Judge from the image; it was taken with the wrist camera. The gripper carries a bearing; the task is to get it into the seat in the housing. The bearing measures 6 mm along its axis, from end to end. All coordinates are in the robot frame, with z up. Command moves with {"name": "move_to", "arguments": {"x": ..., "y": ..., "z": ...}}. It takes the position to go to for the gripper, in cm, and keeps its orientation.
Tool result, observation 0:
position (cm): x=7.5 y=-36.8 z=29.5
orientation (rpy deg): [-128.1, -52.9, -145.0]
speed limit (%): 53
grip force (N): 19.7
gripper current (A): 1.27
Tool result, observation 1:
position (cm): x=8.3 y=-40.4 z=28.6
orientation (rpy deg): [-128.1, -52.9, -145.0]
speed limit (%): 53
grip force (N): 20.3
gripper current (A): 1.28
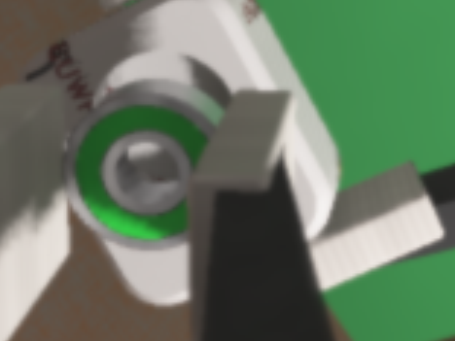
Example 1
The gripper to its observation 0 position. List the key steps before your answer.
Now at x=8.3 y=-40.4 z=28.6
Move by x=-0.8 y=3.6 z=0.9
x: 8.3 - 0.8 = 7.5
y: -40.4 + 3.6 = -36.8
z: 28.6 + 0.9 = 29.5
=> {"name": "move_to", "arguments": {"x": 7.5, "y": -36.8, "z": 29.5}}
